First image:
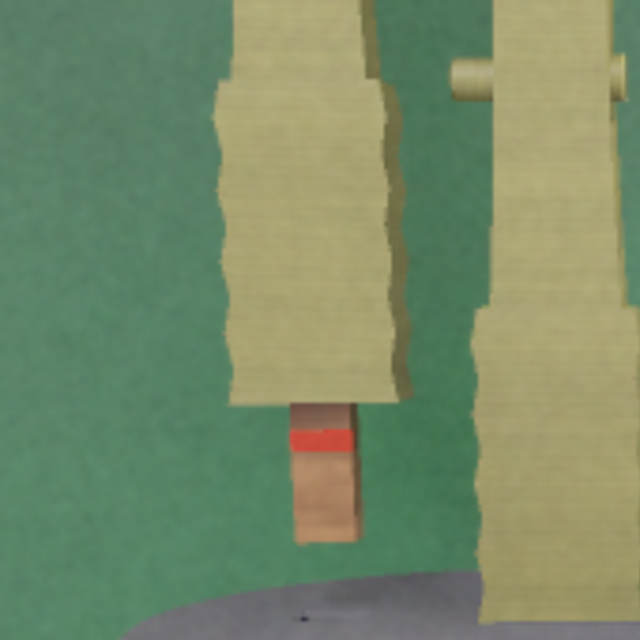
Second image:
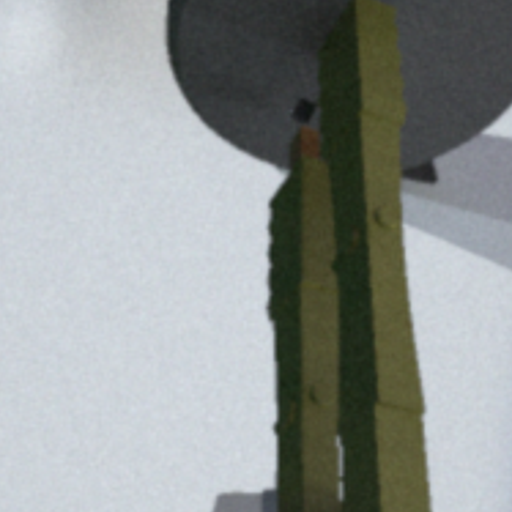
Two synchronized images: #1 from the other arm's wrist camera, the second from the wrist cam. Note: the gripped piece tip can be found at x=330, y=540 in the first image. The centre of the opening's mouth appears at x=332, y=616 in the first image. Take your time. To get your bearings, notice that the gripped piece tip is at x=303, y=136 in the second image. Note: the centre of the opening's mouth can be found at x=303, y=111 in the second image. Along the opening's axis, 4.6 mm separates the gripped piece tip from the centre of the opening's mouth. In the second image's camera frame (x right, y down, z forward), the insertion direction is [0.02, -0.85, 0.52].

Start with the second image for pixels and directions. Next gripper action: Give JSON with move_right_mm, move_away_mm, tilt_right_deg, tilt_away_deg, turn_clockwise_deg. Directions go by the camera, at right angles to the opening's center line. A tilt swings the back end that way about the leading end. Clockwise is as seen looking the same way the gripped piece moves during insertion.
{"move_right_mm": 0.0, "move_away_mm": 0.0, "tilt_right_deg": 0, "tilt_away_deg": 0, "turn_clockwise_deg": 0}
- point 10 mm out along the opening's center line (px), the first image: x=326, y=450
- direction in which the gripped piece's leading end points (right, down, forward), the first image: [0.01, 0.99, 0.15]
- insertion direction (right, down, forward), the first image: [0.00, 0.99, 0.15]
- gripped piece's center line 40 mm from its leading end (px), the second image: x=306, y=409
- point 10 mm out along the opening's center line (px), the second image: x=304, y=167
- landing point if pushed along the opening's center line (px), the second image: x=303, y=111
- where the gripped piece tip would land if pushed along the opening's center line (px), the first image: x=333, y=616
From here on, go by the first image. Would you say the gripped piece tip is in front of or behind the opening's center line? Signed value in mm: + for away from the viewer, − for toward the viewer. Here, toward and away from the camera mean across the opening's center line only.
0
